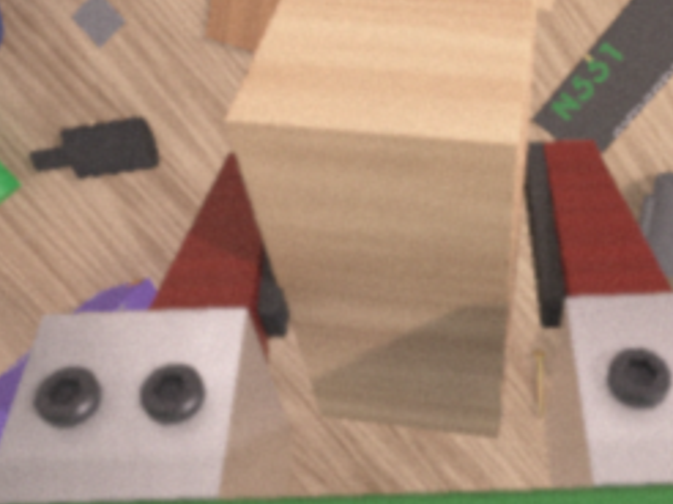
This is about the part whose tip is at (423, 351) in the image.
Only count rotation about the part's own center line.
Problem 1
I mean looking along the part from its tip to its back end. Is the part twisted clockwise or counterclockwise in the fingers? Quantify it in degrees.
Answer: 10 degrees counterclockwise

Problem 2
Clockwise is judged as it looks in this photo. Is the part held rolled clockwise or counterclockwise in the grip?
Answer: Clockwise

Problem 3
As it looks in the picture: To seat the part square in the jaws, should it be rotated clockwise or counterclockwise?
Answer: Counterclockwise
